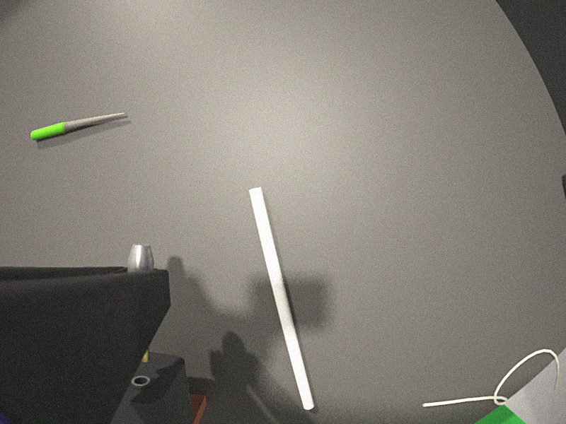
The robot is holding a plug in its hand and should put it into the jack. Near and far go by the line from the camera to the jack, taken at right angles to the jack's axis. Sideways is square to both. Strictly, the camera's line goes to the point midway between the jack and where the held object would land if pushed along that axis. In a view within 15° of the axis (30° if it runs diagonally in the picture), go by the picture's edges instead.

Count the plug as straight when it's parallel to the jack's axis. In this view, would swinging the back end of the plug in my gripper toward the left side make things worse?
No
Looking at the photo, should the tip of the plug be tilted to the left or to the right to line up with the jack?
To the right.
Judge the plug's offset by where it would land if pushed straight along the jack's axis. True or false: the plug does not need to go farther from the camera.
True
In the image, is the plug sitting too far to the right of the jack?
Yes
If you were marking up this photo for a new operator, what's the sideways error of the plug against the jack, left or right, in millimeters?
Right, 3.2 mm
